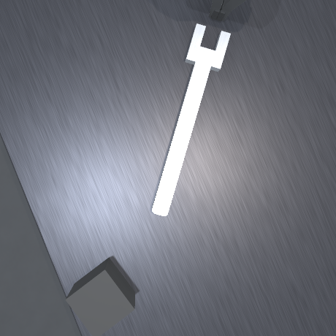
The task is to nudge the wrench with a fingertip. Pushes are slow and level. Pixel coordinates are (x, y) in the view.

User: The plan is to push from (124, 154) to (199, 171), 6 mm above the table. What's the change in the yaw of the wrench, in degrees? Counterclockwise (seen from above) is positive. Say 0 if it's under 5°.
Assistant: 23
